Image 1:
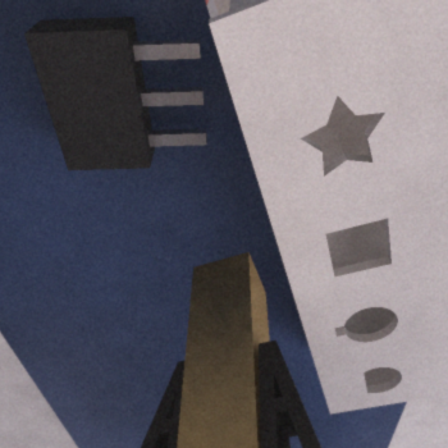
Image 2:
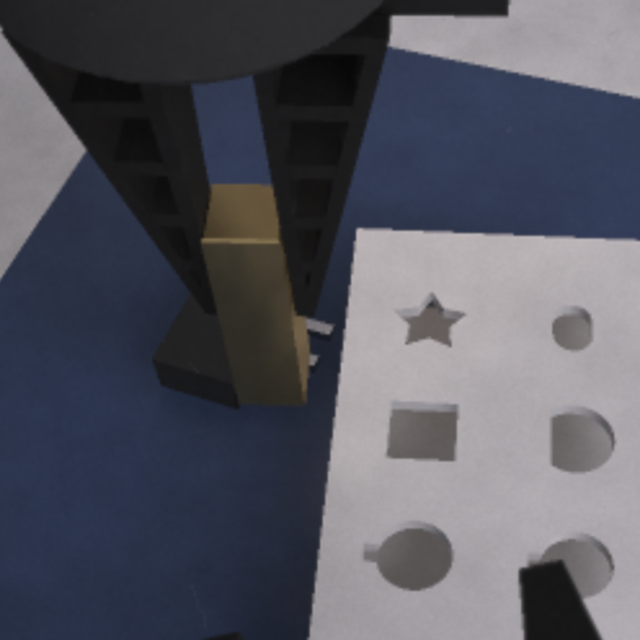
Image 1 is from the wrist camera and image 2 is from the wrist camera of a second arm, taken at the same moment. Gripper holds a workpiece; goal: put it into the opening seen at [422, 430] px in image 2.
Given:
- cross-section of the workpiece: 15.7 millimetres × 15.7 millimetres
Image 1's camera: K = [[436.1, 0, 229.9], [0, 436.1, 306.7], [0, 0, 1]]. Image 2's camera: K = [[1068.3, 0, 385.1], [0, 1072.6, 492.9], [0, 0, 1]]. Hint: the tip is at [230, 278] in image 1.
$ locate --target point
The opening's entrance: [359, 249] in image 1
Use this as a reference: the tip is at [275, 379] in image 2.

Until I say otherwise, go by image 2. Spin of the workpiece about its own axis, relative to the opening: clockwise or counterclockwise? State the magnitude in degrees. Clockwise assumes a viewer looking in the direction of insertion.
1 deg counterclockwise
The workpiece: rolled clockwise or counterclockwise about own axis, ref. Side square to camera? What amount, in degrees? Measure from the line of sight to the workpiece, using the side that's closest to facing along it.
14 deg clockwise
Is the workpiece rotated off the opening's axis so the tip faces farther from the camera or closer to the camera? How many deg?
0 deg
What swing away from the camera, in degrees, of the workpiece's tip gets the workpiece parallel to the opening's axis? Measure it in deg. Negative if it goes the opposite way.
0
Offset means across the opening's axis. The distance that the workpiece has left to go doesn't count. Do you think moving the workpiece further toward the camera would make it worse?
No
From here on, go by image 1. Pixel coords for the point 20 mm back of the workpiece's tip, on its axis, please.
[230, 333]
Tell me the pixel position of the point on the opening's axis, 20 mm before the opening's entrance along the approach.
[376, 298]
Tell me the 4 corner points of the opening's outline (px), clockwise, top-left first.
[325, 234], [388, 218], [391, 263], [334, 277]
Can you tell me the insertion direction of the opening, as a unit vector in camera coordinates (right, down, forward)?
[0.00, -0.72, 0.70]
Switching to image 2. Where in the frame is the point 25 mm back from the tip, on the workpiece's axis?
[263, 313]
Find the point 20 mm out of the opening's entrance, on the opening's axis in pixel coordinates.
[423, 381]
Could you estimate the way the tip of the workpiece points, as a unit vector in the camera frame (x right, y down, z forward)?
[0.02, 0.50, 0.87]
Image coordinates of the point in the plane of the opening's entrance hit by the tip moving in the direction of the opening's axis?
[278, 398]
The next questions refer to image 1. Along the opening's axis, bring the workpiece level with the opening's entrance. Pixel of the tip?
[230, 261]
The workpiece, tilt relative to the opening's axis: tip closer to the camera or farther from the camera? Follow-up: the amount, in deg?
0 deg
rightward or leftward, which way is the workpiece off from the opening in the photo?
leftward
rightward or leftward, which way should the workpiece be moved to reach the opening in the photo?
rightward
